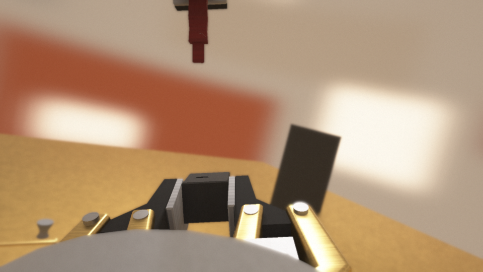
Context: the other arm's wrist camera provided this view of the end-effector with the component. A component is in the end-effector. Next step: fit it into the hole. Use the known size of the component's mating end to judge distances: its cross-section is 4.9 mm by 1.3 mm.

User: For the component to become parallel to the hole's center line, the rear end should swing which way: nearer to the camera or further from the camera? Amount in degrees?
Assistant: 1° nearer
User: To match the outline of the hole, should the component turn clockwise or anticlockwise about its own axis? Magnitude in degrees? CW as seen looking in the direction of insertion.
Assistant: Unclear from this view: probably between 9° clockwise and 29° anticlockwise. A closer look or another angle would help.
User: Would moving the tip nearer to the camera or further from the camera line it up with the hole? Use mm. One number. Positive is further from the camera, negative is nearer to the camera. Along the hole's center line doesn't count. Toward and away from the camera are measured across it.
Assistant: -1
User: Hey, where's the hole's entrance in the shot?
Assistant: [202, 177]
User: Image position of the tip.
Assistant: [198, 63]
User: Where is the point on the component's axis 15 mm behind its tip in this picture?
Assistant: [198, 24]
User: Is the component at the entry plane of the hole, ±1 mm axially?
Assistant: no
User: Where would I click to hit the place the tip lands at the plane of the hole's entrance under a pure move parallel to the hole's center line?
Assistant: [205, 176]
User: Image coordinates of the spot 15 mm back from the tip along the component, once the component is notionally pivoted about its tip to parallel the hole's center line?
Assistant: [196, 24]
